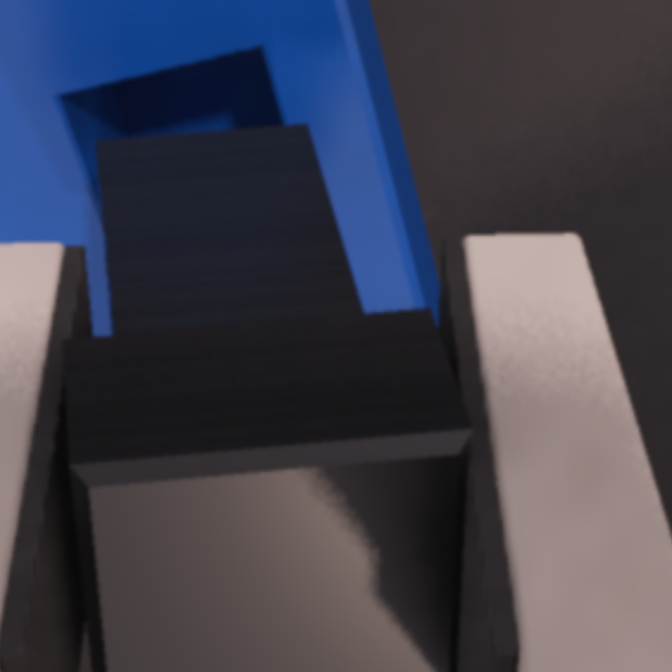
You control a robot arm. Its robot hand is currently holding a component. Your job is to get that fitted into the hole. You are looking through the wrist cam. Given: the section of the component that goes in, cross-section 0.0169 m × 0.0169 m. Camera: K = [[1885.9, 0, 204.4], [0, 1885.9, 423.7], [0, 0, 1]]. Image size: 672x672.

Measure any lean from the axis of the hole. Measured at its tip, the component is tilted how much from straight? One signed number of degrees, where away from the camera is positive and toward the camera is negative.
+2°
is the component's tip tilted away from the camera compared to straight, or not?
yes
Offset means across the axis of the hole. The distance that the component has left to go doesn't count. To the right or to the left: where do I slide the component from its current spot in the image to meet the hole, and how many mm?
To the left, 2 mm
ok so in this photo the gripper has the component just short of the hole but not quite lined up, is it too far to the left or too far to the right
too far to the right
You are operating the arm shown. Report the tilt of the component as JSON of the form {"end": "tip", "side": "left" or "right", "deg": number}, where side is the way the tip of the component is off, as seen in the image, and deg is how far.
{"end": "tip", "side": "left", "deg": 7}
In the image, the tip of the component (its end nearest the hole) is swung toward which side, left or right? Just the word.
left
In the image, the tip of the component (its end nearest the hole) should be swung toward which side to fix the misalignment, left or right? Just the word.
right
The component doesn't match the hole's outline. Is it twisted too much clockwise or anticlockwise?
clockwise
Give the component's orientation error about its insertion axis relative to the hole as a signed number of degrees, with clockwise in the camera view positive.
14°
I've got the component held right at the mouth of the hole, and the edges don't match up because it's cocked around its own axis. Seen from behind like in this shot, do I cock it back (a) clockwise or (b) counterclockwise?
b
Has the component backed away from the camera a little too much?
Yes
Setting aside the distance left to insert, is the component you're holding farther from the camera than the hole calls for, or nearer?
Farther
